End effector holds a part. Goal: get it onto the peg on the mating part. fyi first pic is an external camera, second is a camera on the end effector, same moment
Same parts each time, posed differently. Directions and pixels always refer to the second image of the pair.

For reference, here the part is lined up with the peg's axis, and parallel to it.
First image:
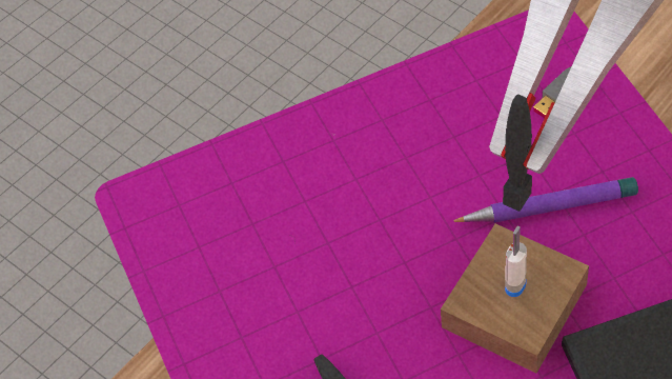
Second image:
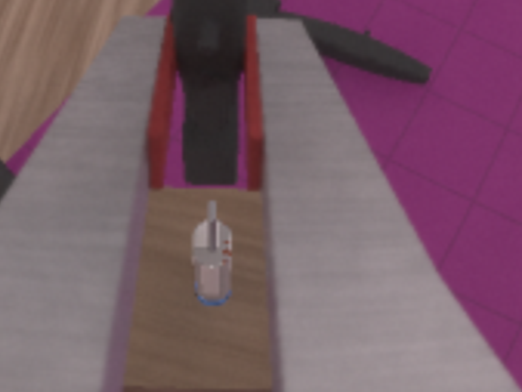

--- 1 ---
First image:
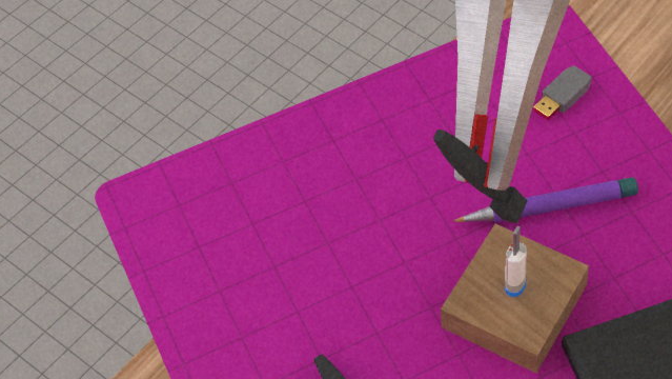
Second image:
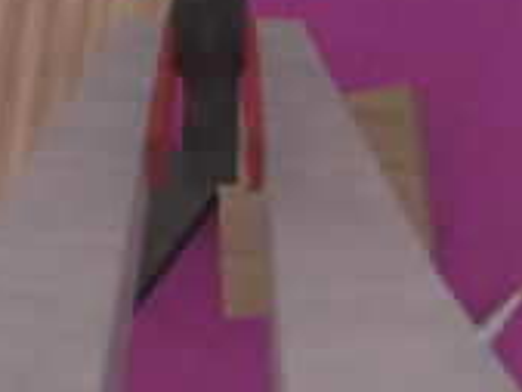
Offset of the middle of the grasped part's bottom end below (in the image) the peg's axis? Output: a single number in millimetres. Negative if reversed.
-2.0
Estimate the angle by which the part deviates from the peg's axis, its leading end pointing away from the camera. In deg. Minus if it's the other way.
13.0
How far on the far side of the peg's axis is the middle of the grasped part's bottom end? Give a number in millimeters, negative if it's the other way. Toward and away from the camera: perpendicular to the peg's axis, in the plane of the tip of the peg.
1.1
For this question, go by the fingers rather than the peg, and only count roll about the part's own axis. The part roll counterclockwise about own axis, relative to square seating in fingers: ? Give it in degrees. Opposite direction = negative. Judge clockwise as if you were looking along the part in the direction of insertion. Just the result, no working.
0.3
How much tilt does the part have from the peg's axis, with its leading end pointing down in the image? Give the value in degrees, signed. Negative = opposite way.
24.1
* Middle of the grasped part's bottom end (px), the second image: [211, 154]
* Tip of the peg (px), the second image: [249, 180]
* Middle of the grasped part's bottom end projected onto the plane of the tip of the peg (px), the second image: [248, 169]
